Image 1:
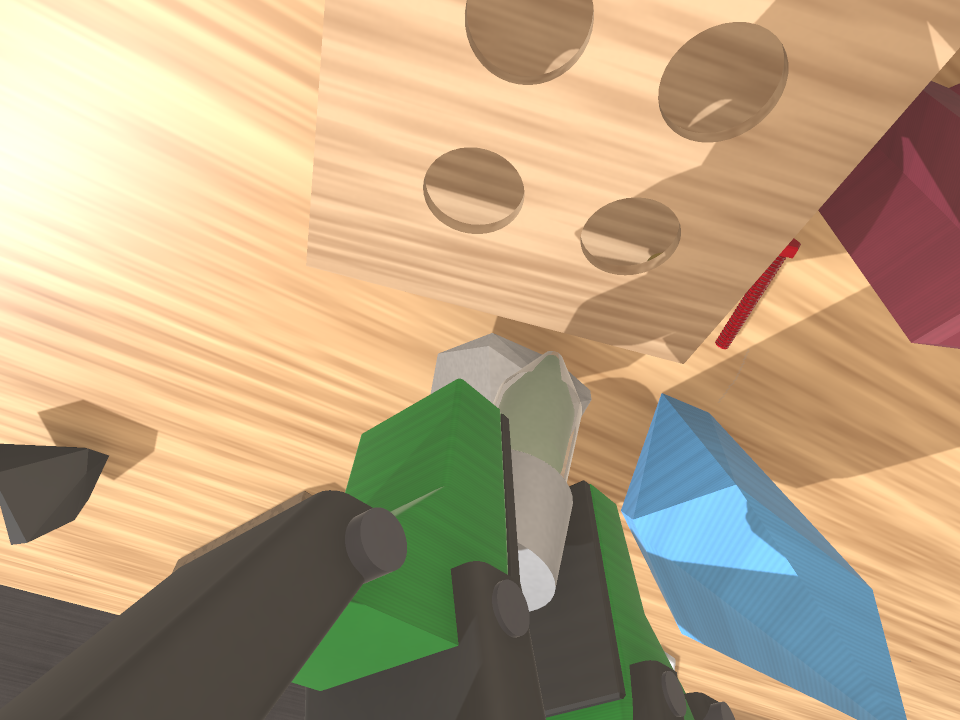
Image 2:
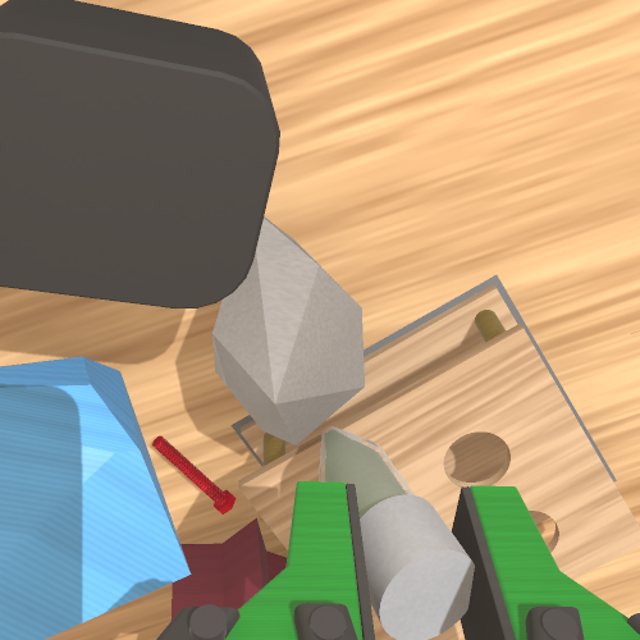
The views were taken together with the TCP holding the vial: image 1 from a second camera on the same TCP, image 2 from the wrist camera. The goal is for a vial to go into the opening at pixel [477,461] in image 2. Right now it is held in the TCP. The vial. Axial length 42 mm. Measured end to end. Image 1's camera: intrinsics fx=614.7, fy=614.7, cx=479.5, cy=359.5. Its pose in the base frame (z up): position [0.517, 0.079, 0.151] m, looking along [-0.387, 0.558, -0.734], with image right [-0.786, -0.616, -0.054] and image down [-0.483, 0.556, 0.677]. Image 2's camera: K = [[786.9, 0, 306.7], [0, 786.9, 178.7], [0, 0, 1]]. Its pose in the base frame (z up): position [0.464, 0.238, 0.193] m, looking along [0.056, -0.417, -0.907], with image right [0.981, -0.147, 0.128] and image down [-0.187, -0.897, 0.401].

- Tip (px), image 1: (552, 358)
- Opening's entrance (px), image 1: (473, 193)
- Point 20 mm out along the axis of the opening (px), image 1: (456, 295)
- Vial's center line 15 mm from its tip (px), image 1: (534, 418)
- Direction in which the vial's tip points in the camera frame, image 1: [0.27, -0.60, 0.75]
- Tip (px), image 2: (329, 434)
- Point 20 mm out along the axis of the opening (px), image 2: (506, 531)
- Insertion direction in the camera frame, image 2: [-0.06, -0.29, 0.95]
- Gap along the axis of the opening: 4 mm
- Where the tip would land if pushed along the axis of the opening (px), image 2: (328, 422)
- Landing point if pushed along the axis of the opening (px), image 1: (553, 342)
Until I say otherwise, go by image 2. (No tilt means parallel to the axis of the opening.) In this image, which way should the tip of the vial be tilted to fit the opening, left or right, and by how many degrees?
Right, 15.0 degrees
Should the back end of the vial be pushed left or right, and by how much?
Left, 15.0°
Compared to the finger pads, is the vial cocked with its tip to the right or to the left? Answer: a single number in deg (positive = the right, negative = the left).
-15.5
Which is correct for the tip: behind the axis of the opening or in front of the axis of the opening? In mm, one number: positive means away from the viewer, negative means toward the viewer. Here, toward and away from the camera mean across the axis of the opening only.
-18
